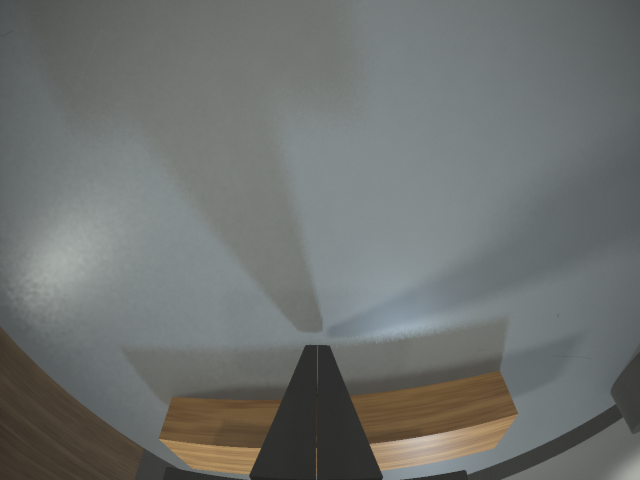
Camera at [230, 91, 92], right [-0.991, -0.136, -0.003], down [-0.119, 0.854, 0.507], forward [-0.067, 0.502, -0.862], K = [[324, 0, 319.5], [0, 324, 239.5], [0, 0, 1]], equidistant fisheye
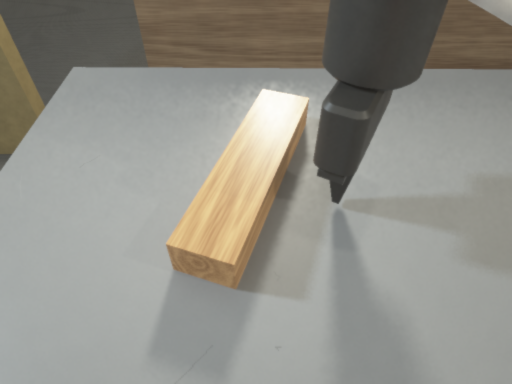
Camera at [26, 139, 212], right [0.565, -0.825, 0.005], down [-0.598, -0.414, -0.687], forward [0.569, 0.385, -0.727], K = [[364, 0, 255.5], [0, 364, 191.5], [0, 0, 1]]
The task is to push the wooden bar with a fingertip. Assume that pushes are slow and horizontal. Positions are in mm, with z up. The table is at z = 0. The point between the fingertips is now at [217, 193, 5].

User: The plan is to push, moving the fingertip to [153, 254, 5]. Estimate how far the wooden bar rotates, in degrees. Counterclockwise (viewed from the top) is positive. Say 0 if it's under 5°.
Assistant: -20

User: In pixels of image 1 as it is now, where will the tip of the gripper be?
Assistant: [413, 419]

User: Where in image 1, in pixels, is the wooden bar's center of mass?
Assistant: [336, 438]

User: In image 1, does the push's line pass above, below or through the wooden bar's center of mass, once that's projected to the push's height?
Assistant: Above it
